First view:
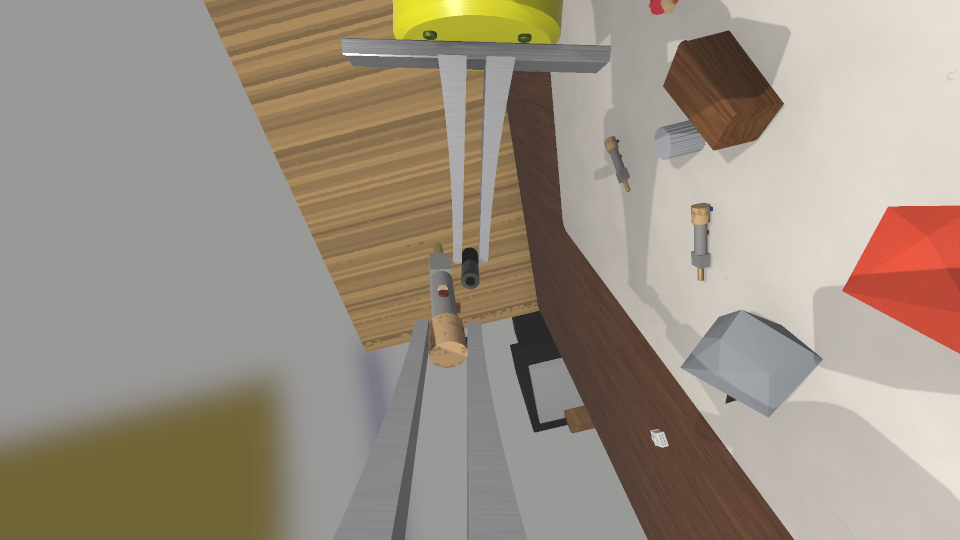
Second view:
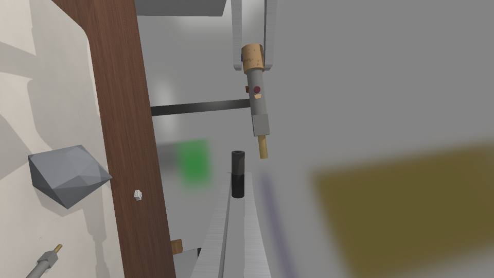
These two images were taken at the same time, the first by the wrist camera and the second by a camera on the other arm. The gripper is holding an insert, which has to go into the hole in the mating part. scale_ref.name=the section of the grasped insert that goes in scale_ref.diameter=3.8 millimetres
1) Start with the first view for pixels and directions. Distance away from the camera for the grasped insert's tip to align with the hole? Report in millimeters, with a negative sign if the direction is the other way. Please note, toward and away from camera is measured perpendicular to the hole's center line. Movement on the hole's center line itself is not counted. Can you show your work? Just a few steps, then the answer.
The first view: leading end at (437, 246), hole at (470, 281)
The second view: leading end at (264, 158), hole at (238, 152)
Let g be the gap along the axis, d the offset away from the first view's camera, and s the offset to the right in the first view
s ≈ -13.8 mm
In the first view it looks -13.5 mm out along the axis: 0.47 g + 0.88 d + 0.08 s = -13.5
In the second view it looks -3.0 mm out along the axis: 0.97 g + 0.23 d + 0.02 s = -3.0
Solving: g = 0.6 mm, d = -14.4 mm
Final answer: 14.4
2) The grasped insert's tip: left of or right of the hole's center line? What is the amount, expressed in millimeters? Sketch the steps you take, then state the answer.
Leading end at (437, 246), hole at (470, 281)
Gap along the axis ≈ 0.5 mm
Pushed straight in, it lands at (437, 246)
Its miss has a component of 34.9 px left
Scale that way ≈ 2.53 px/mm
Offset = 34.9 / 2.53 = 13.8 mm
Final answer: Left, 13.8 mm
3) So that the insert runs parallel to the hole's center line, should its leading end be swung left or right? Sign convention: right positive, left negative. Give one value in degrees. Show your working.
Leading end at (437, 246)
50 mm back along its center line: (447, 343)
If it were straight, that would be at (425, 319)
The difference has a component of 23.2 px right
At about 3.64 px/mm, that's 23.2 / 3.64 = 6.4 mm
Its tail end leans asin(6.4 / 50) = 7° that way, so its leading end points left
Final answer: 7
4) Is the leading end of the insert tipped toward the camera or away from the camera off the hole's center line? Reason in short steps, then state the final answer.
If it were straight, the insert would be seen about 23° from end-on
It's seen about 33° from end-on
Its tail end leans 33 - 23 = 10° away from the camera, so its leading end points toward the camera
Final answer: Toward
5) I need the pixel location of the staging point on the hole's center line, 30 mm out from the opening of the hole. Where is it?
(471, 323)
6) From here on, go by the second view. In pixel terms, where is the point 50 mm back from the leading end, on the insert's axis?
(252, 57)
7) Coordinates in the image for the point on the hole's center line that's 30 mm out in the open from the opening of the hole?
(238, 97)
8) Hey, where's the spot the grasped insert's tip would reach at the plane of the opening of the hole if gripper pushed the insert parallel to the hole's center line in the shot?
(264, 159)
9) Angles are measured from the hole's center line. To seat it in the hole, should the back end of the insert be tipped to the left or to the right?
right
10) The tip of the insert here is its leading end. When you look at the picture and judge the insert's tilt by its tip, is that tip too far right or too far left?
The tip is too far right.
